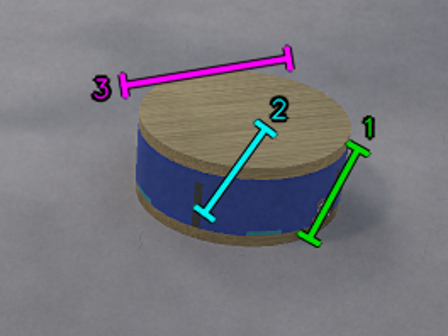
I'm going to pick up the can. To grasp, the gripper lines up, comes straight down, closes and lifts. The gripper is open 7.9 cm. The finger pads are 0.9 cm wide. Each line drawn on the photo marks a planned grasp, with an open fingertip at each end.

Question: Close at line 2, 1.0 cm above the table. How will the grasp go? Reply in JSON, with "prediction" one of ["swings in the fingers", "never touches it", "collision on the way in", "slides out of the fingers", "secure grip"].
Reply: {"prediction": "collision on the way in"}
